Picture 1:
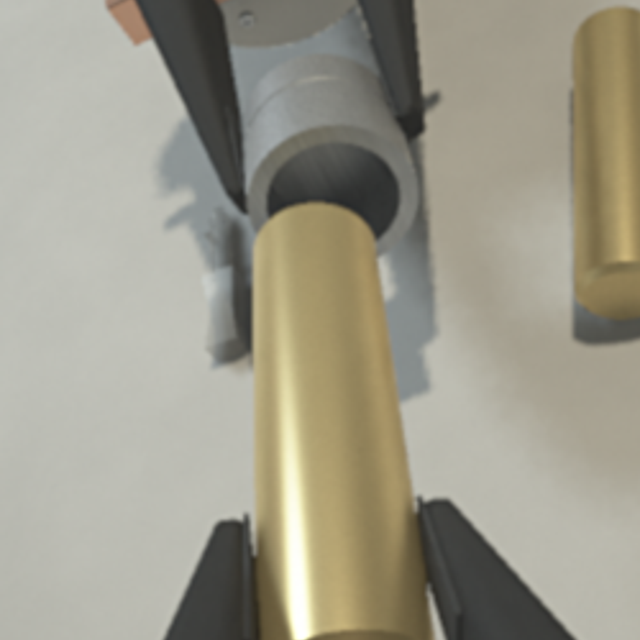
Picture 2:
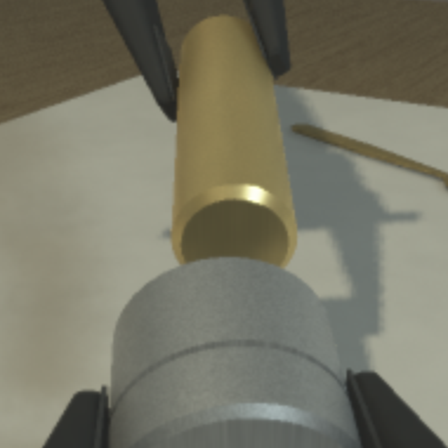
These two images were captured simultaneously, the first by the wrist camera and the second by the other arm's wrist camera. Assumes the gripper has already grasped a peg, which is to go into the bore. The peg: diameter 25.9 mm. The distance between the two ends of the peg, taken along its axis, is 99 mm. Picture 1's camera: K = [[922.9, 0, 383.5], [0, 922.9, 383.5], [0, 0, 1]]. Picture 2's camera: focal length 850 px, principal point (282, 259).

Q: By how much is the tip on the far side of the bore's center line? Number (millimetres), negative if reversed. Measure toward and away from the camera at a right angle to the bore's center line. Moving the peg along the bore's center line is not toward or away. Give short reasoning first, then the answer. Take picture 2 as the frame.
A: Picture 2: tip at (235, 244), bore at (223, 345)
Picture 1: tip at (314, 248), bore at (333, 202)
Let g be the gap along the axis, d the offset away from picture 2's camera, and s the offset to the right in picture 2
s ≈ 4.6 mm
In picture 2 it looks 19.9 mm out along the axis: 0.67 g - 0.74 d + 0.02 s = 19.9
In picture 1 it looks 8.7 mm out along the axis: 0.56 g + 0.81 d + 0.17 s = 8.7
Solving: g = 22.9 mm, d = -6.0 mm
Final answer: -6.0
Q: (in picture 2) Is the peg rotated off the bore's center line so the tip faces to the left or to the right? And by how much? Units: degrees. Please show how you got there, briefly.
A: Tip at (235, 244)
50 mm back along its center line: (228, 131)
If it were straight, that would be at (219, 130)
The difference has a component of 9.1 px to the right
At about 4.01 px/mm, that's 9.1 / 4.01 = 2.3 mm
Its tail end leans asin(2.3 / 50) = 3° that way, so its tip points to the left
Final answer: 3 deg left
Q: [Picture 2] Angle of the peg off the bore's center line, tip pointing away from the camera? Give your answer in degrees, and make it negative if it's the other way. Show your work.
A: Tip at (235, 244)
50 mm back along its center line: (228, 131)
If it were straight, that would be at (219, 130)
The difference has a component of 2.1 px further from the camera
At about 3.59 px/mm, that's 2.1 / 3.59 = 0.6 mm
Its tail end leans asin(0.6 / 50) = 1° that way, so its tip points nearer to the camera
Final answer: -1
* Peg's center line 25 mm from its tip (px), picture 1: (321, 329)
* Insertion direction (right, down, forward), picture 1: [-0.14, -0.70, 0.70]
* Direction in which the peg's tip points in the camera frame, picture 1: [-0.10, -0.72, 0.69]
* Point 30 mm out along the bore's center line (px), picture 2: (213, 251)
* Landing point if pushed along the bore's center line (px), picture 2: (245, 317)
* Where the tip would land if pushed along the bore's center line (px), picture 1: (306, 189)
